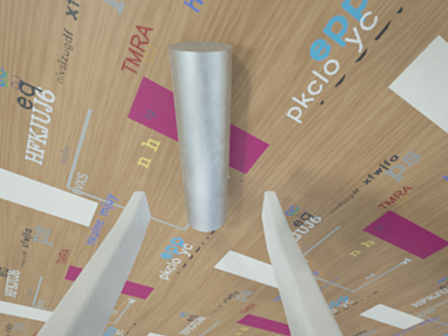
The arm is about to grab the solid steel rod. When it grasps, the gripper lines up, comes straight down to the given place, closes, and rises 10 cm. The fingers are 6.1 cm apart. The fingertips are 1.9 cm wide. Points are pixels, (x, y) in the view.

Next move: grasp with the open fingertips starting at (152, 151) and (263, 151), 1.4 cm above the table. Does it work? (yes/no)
yes
